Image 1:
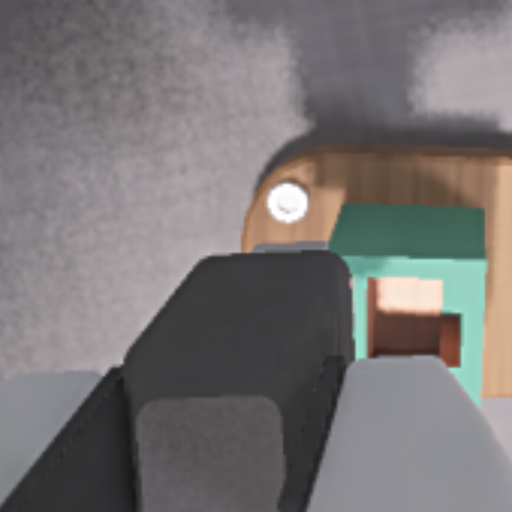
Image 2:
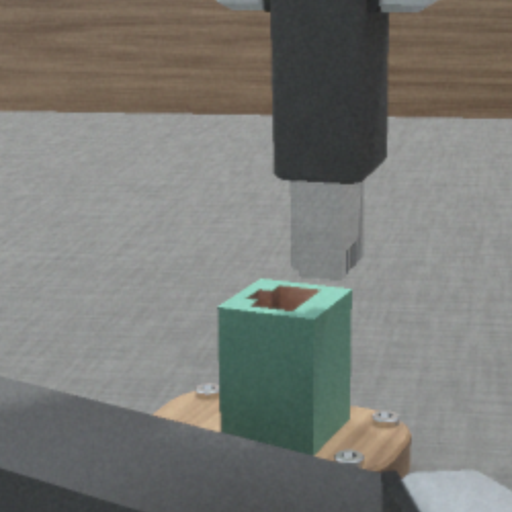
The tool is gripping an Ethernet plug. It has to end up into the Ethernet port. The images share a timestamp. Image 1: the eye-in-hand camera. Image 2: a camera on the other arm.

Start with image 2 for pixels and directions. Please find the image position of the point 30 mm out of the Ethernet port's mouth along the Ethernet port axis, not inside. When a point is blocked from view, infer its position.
(285, 107)
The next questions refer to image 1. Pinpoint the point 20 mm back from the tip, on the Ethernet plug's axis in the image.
(268, 363)
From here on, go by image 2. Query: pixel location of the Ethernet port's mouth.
(286, 297)
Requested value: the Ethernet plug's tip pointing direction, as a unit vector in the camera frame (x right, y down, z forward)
[0.04, 0.93, 0.36]
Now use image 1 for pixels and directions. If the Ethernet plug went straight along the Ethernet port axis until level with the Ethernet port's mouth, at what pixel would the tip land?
(304, 279)
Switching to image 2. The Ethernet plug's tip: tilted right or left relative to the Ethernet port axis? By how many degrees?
1 degree right
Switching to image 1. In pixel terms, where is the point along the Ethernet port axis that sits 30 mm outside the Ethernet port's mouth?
(386, 456)
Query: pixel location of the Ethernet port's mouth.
(402, 338)
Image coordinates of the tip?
(296, 301)
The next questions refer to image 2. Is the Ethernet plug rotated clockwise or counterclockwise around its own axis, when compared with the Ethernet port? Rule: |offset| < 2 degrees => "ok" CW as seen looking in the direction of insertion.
counterclockwise
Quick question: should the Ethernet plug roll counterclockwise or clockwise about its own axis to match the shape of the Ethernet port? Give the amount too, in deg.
5 degrees clockwise
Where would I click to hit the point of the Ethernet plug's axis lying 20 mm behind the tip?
(331, 134)
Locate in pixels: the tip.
(331, 267)
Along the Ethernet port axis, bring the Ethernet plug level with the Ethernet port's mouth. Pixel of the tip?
(331, 315)
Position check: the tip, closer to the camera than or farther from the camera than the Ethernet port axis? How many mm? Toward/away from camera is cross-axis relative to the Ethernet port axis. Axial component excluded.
9.0 mm closer
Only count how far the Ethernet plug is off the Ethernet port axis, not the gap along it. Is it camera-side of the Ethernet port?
Yes.
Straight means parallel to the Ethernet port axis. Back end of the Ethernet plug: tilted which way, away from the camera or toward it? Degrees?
Toward the camera, 3°
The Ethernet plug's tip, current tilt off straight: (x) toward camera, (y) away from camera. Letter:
y
